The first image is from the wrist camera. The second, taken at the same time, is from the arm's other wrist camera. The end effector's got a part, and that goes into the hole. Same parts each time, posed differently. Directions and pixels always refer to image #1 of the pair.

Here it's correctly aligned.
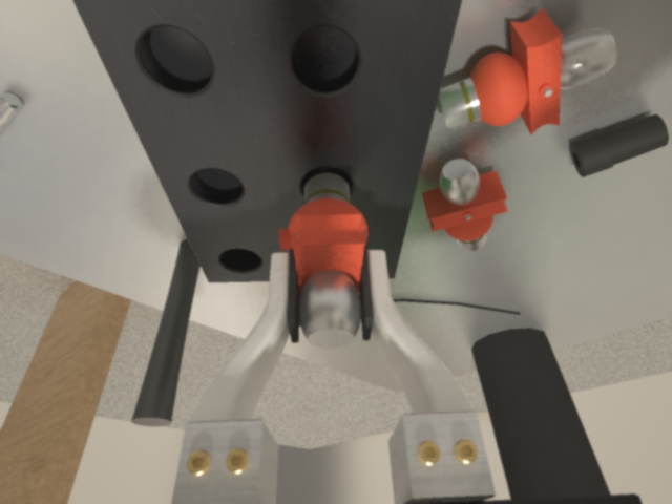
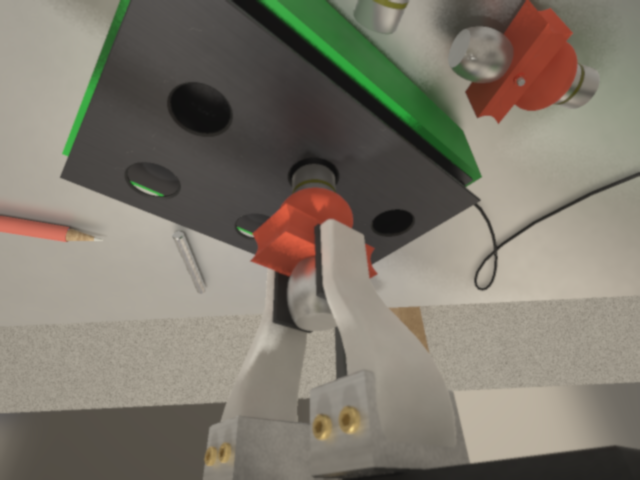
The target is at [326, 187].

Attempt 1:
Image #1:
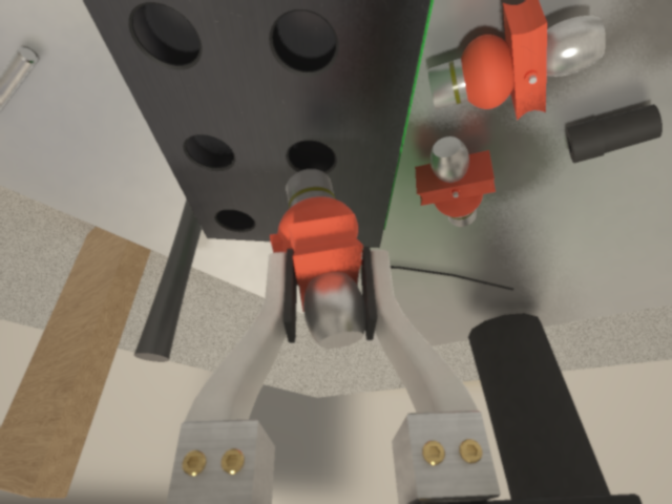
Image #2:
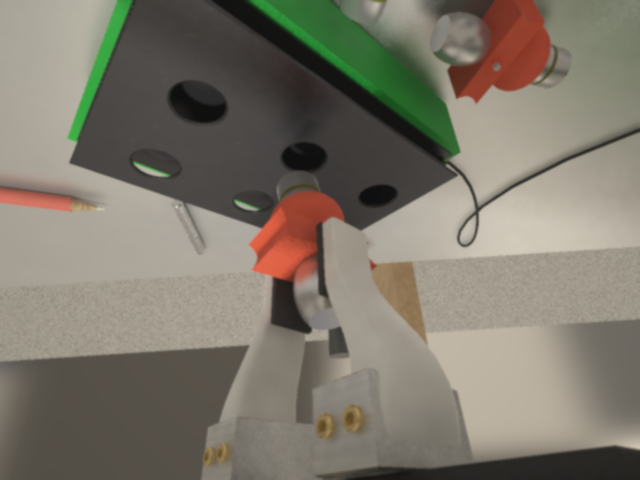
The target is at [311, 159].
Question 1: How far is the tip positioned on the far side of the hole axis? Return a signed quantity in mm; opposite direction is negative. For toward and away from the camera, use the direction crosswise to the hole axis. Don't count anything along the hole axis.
-5.0

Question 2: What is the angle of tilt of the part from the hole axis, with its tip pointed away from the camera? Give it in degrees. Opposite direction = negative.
3

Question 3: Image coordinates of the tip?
[308, 184]

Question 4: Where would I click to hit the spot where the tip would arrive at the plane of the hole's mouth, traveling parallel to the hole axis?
[312, 150]

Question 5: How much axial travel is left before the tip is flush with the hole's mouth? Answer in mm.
17.7 mm

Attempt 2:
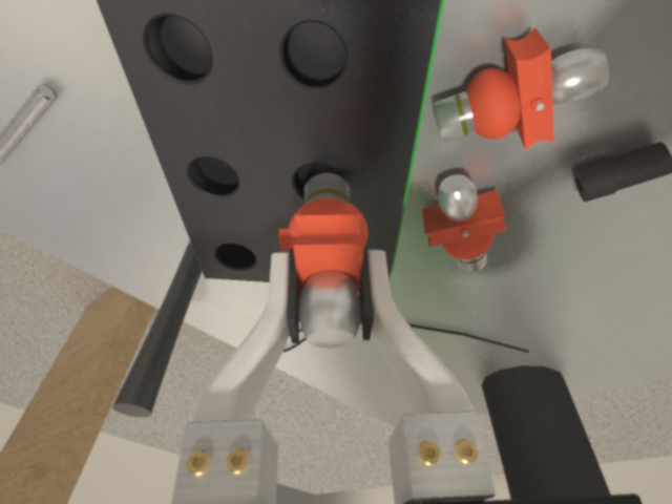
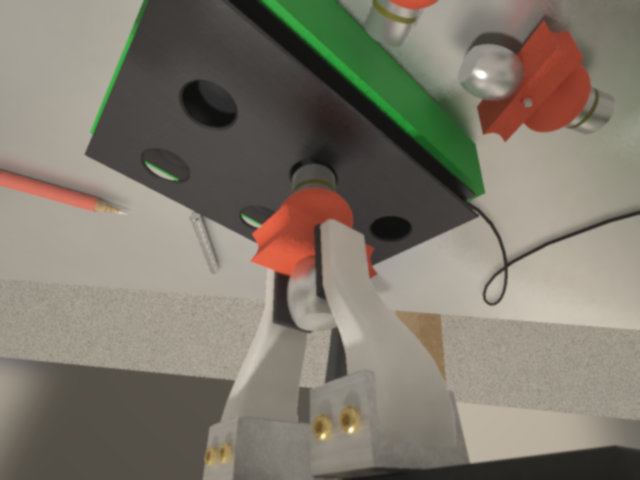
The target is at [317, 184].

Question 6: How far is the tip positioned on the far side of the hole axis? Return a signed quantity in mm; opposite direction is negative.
-3.0

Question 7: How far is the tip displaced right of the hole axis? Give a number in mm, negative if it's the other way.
3.9

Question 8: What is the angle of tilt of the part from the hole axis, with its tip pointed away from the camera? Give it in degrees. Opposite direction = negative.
-5

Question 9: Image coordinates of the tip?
[326, 189]

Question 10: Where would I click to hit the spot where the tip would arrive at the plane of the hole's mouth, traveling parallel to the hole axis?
[328, 180]

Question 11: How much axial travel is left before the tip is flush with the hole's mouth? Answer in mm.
5.7 mm

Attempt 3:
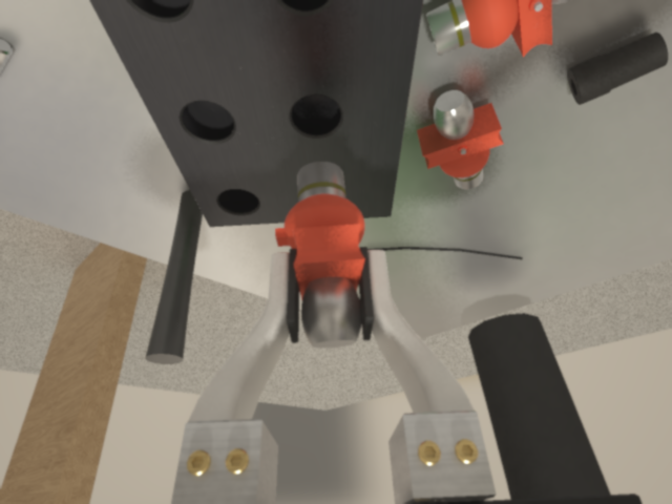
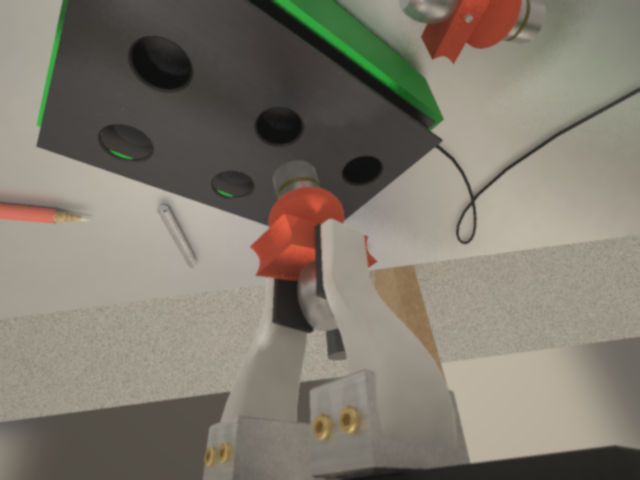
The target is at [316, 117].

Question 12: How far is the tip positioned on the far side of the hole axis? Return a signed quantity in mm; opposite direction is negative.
5.2

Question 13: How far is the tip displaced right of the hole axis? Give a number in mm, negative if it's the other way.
0.6

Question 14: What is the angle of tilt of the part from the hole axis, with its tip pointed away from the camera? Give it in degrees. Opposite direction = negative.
-9

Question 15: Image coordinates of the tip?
[320, 174]

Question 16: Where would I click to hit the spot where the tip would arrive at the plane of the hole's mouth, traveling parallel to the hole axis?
[318, 128]

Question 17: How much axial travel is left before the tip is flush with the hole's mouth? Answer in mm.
25.4 mm

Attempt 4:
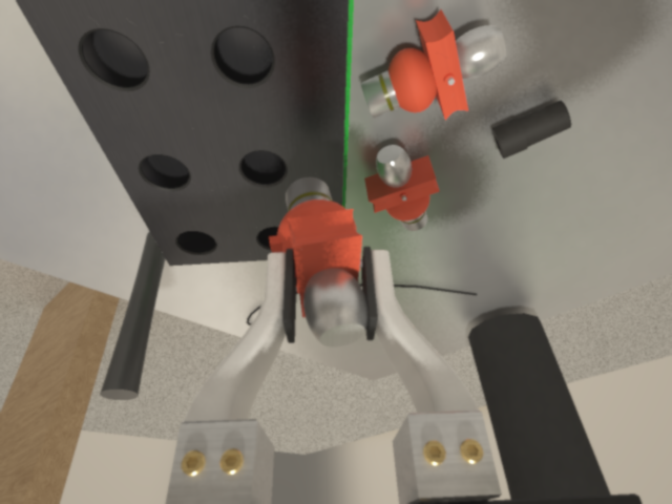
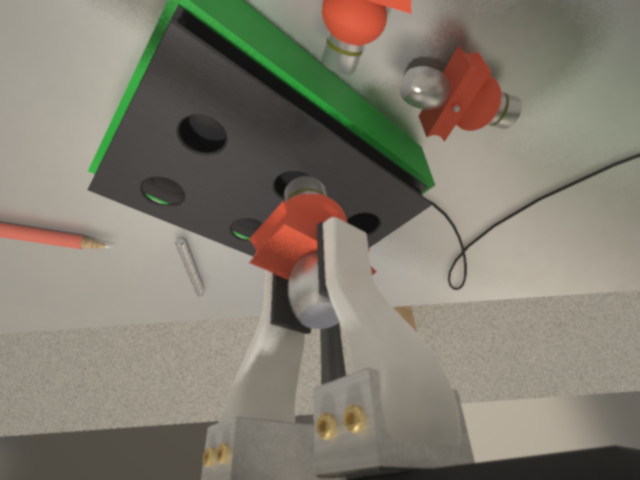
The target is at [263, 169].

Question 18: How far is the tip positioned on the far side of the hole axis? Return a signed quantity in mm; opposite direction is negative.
-10.5

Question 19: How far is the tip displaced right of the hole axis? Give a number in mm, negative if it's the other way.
18.1

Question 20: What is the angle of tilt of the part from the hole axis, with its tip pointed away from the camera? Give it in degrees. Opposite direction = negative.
3

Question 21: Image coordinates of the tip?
[307, 193]

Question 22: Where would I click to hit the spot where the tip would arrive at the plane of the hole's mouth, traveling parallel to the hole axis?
[305, 152]

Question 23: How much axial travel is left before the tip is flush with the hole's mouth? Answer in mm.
25.0 mm

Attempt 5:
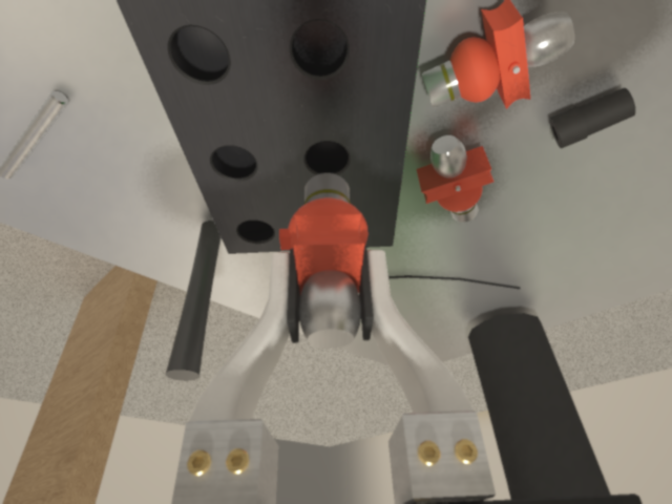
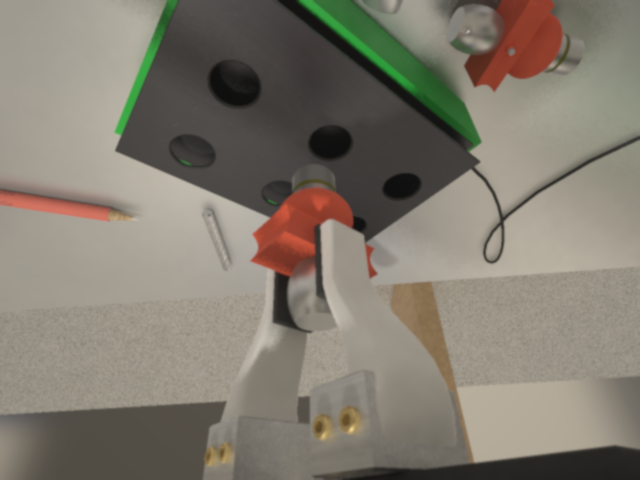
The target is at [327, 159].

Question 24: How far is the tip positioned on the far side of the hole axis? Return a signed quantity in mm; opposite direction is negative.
-10.7

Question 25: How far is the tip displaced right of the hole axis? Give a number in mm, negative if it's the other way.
-0.5

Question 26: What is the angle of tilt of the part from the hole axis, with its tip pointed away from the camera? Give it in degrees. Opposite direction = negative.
0

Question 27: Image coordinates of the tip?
[326, 189]

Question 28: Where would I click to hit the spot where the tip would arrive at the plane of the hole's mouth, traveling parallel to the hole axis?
[325, 140]

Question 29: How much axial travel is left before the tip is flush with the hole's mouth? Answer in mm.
29.7 mm
